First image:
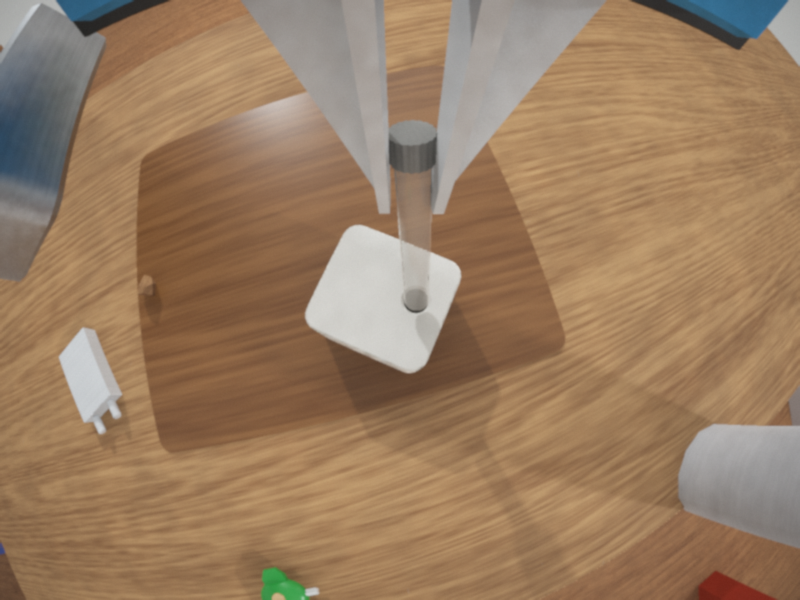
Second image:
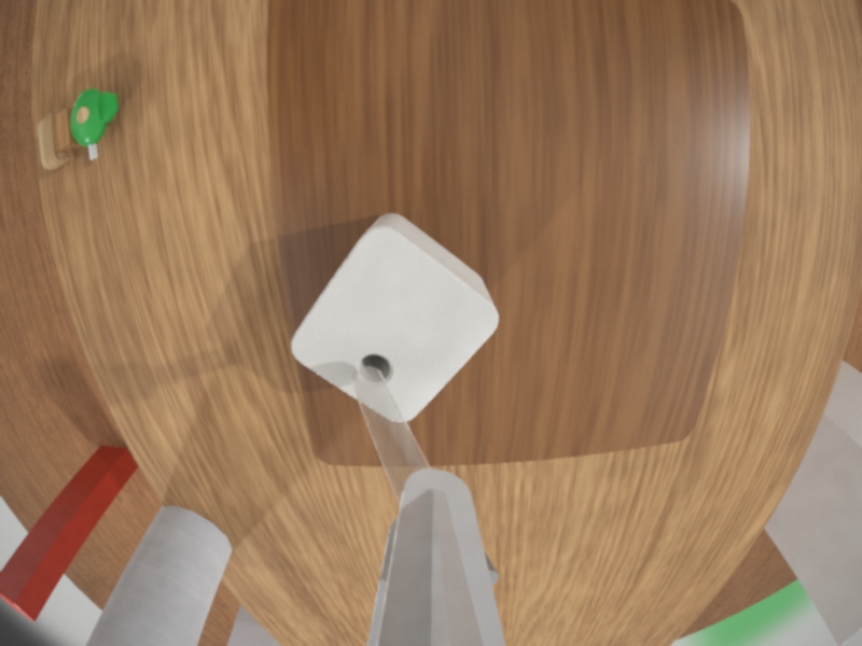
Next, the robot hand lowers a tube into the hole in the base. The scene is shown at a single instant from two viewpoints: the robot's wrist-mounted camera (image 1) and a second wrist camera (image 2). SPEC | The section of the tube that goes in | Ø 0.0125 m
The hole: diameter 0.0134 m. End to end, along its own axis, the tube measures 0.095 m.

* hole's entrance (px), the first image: (416, 300)
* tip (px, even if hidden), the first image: (416, 301)
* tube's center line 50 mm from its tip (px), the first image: (415, 231)
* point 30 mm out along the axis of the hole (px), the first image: (419, 285)
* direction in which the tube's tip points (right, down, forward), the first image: [0.05, 0.54, 0.84]
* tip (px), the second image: (366, 378)
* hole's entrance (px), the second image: (374, 370)
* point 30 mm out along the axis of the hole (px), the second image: (364, 411)
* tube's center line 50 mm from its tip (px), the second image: (404, 463)
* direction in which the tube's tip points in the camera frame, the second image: [-0.36, -0.39, 0.85]
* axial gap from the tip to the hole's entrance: 8 mm
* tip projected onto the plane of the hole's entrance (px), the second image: (369, 368)
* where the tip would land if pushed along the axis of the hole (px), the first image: (416, 304)
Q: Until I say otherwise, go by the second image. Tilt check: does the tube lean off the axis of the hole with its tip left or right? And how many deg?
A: left, 20 degrees
